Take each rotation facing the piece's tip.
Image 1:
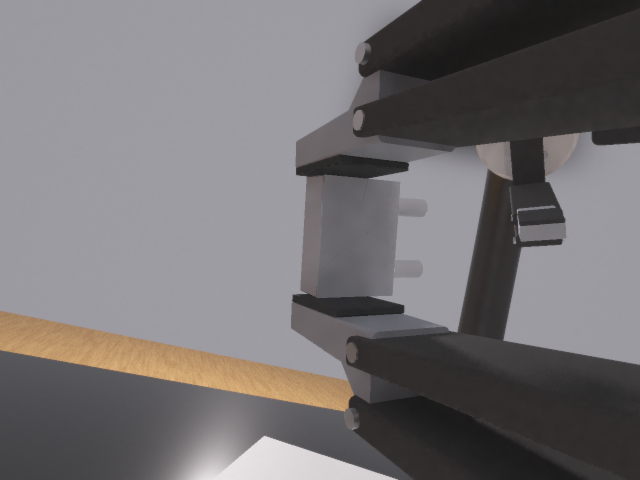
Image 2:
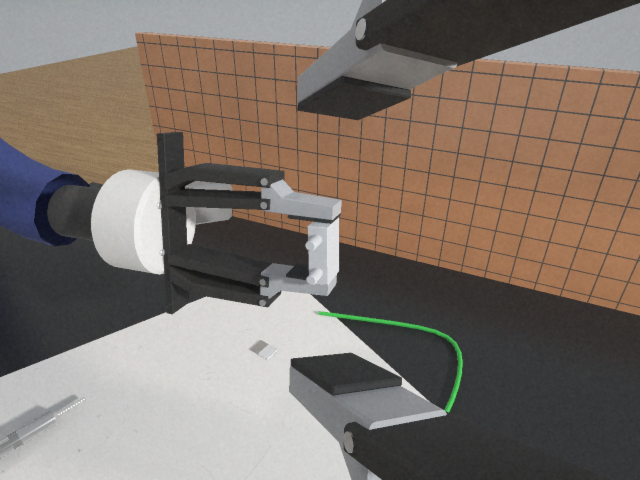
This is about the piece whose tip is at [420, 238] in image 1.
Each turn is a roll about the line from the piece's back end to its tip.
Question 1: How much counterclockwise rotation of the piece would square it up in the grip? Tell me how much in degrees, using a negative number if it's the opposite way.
-4
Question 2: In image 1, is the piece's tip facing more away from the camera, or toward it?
away
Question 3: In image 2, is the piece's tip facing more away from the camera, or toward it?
toward
